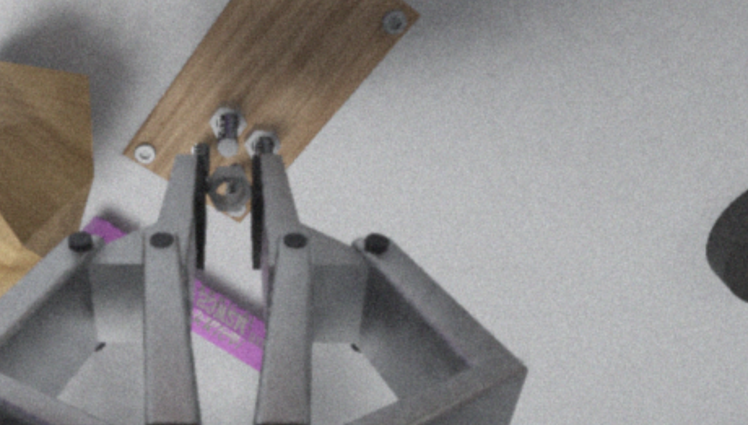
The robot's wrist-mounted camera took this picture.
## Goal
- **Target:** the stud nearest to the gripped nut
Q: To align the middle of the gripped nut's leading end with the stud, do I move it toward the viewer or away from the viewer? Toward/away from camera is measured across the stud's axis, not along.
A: Away
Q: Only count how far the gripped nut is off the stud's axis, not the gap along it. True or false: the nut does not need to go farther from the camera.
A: False
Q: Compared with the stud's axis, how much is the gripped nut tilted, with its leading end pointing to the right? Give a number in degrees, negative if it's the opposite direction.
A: -8
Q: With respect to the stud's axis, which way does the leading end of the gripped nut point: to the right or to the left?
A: Left
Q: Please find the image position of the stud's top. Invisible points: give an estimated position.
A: [227, 148]
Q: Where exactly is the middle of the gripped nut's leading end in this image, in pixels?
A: [227, 182]
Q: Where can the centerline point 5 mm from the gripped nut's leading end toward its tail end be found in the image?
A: [230, 194]
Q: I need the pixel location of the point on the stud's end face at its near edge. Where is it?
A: [228, 138]
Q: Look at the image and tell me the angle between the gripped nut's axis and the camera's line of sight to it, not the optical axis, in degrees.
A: 33°
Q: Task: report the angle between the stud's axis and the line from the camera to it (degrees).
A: 29°
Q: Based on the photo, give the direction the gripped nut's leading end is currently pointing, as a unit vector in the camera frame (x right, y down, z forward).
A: [-0.14, -0.56, 0.81]
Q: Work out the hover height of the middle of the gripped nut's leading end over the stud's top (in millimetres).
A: 25.1 mm
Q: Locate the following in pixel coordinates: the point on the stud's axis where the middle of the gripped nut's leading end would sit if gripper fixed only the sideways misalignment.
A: [227, 197]
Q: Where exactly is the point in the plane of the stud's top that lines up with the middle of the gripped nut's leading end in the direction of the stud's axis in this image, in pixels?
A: [227, 134]
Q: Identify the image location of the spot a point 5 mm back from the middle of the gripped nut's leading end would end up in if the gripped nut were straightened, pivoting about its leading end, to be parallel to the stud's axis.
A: [227, 194]
